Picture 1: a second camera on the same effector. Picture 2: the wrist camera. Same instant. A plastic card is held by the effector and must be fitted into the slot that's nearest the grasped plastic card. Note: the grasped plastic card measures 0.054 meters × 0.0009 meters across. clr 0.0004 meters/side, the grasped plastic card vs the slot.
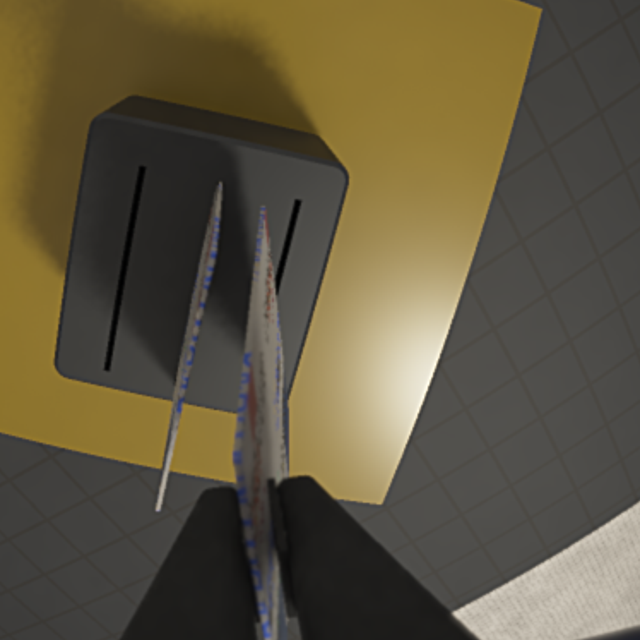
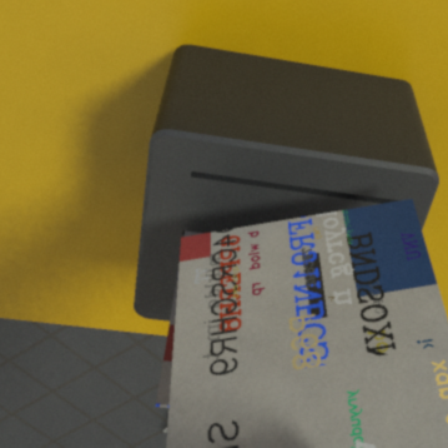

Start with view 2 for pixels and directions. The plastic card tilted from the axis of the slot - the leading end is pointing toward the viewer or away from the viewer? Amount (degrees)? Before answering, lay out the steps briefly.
Leading end at [297, 218]
50 mm back along its center line: [317, 410]
If it were straight, that would be at [301, 399]
The difference has a component of 12.3 px away from the viewer
At about 3.65 px/mm, that's 12.3 / 3.65 = 3.4 mm
Its rear end leans asin(3.4 / 50) = 4° that way, so its leading end points toward the viewer
So: Toward, 4°
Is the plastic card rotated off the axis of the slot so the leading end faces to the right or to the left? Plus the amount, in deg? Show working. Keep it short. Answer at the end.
Leading end at [297, 218]
50 mm back along its center line: [317, 410]
If it were straight, that would be at [301, 399]
The difference has a component of 15.1 px to the right
At about 5.66 px/mm, that's 15.1 / 5.66 = 2.7 mm
Its rear end leans asin(2.7 / 50) = 3° that way, so its leading end points to the left
So: Left, 3°
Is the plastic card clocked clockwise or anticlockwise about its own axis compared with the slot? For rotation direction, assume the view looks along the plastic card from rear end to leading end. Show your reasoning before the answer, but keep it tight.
Across its leading end, its midline runs from [187, 237] to [406, 200]
Matched to the slot, that would run from [184, 208] to [402, 228]
So it's rolled about 20° anticlockwise
So: Anticlockwise
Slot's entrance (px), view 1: [271, 305]
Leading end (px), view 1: [276, 317]
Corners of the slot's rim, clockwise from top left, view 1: [294, 201], [301, 202], [250, 398], [244, 397]
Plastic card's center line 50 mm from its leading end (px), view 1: [271, 452]
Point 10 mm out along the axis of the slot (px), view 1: [273, 321]
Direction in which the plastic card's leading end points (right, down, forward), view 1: [0.06, -0.34, 0.94]
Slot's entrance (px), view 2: [303, 189]
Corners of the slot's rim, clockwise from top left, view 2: [194, 171], [409, 202], [407, 207], [193, 177]
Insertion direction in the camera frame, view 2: [-0.04, -0.55, 0.83]
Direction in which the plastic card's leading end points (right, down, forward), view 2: [-0.10, -0.61, 0.79]
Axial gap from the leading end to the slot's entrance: 11.8 mm
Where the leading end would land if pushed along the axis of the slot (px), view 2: [296, 188]
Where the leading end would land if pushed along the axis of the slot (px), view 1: [273, 298]
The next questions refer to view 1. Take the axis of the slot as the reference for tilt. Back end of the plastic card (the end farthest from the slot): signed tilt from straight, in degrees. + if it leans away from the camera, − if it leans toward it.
2°
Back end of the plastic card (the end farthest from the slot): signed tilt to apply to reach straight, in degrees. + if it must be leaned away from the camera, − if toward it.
-2°
